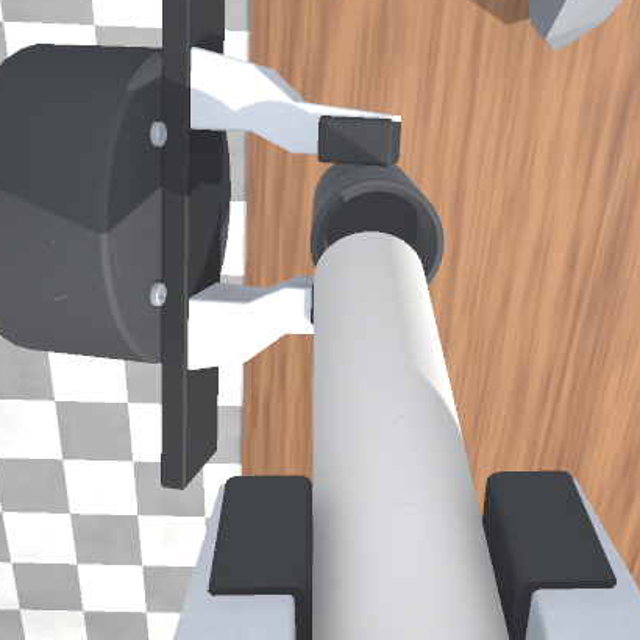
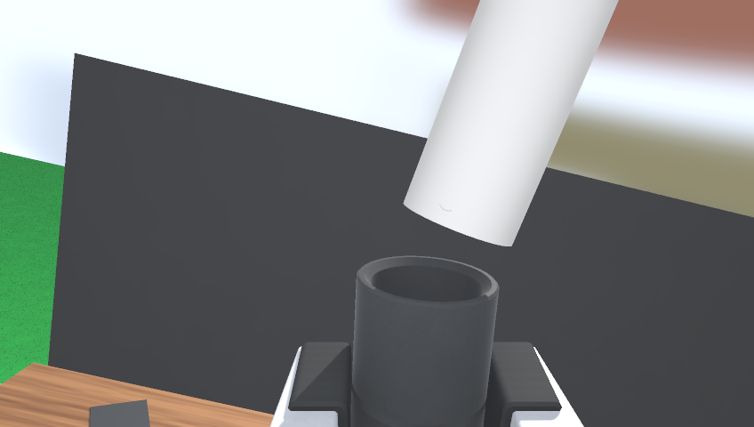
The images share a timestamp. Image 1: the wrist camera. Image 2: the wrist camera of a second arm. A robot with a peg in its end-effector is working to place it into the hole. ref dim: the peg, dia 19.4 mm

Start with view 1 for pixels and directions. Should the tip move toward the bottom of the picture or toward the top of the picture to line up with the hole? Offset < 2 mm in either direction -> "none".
up
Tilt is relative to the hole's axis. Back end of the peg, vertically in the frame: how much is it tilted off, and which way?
17°, down
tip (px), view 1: (368, 280)
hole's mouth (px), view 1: (377, 245)
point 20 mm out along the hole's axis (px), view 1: (386, 271)
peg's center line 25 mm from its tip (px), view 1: (378, 369)
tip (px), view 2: (456, 222)
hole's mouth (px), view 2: (426, 276)
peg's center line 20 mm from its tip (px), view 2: (502, 109)
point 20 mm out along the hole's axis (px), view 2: (435, 165)
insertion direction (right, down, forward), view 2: [-0.05, 0.98, 0.21]
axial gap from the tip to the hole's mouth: 11 mm
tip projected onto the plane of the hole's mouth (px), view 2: (451, 281)
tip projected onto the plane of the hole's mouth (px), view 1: (365, 265)
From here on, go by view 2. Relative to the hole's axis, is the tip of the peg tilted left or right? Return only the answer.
left
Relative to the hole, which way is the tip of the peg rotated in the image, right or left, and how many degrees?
Left, 17 degrees
